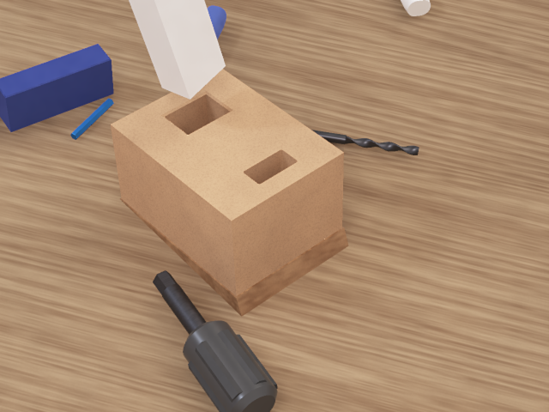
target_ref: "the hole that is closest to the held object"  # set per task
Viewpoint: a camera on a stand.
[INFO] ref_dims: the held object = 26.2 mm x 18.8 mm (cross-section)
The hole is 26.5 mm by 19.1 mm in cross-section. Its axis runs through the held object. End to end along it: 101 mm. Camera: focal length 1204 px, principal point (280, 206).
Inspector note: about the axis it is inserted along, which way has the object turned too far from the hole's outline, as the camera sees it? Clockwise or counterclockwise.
counterclockwise
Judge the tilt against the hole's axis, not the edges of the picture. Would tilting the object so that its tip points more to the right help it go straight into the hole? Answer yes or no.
no
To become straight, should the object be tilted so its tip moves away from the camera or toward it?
It should be tilted so its tip moves toward the camera.
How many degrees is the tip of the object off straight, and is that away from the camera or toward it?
2°, away from the camera
